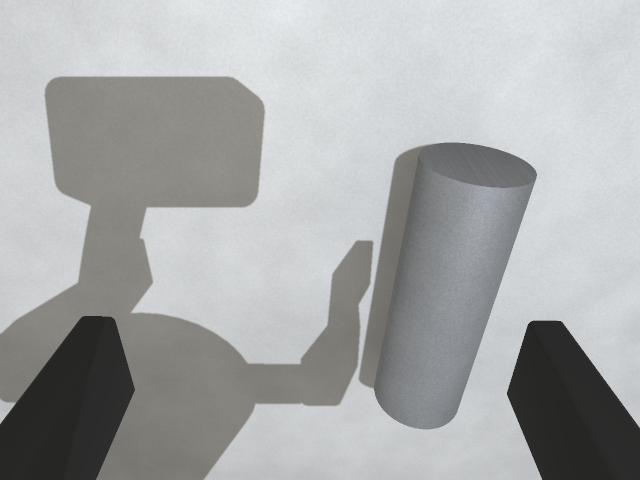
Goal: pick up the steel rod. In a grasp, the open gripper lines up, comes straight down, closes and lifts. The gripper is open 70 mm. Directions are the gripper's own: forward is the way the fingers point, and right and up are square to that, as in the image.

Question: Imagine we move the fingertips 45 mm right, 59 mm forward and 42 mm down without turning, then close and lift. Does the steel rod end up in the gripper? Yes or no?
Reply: No

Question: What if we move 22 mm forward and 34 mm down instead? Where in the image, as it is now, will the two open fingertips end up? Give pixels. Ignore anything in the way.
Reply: (183, 390) and (457, 393)

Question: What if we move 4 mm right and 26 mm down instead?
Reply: (169, 448) and (506, 452)
